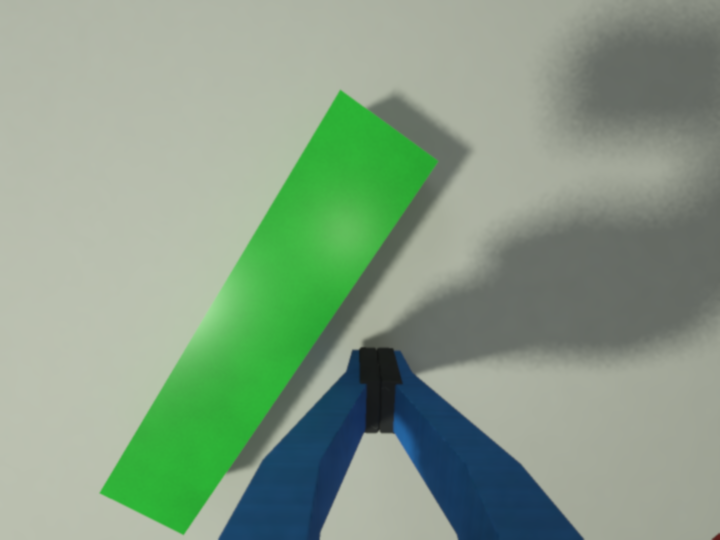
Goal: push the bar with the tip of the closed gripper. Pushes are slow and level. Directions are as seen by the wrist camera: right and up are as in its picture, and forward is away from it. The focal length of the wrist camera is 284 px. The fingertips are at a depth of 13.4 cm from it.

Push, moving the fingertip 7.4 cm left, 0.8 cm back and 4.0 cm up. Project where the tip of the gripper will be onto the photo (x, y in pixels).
(210, 286)

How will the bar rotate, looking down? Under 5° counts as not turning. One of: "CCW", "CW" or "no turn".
CCW
